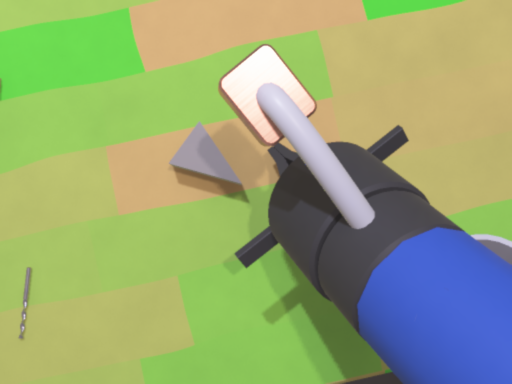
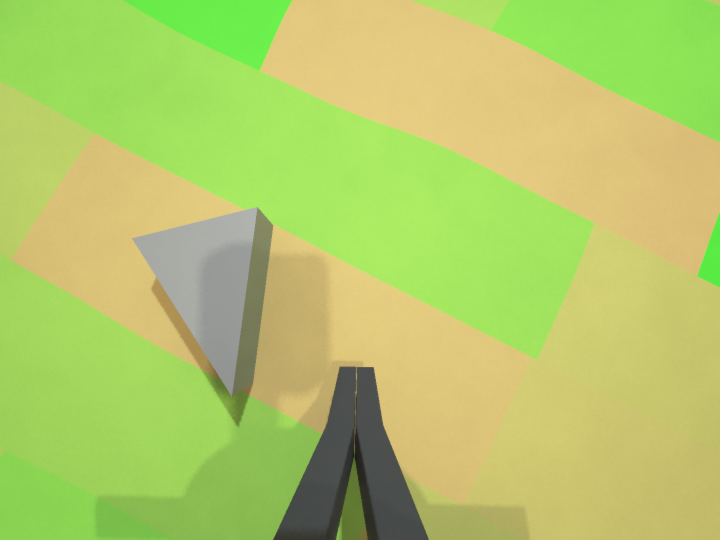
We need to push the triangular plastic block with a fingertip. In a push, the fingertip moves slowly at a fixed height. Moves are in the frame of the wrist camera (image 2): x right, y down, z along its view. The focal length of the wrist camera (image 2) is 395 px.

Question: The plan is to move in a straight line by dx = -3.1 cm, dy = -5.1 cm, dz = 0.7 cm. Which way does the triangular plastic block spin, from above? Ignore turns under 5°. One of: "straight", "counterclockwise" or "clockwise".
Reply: counterclockwise
